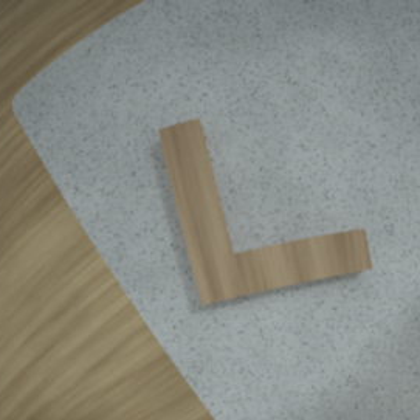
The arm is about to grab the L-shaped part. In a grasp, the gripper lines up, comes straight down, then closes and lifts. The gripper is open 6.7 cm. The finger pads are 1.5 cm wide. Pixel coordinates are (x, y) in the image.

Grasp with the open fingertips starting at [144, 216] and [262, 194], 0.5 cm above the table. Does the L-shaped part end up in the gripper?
Yes
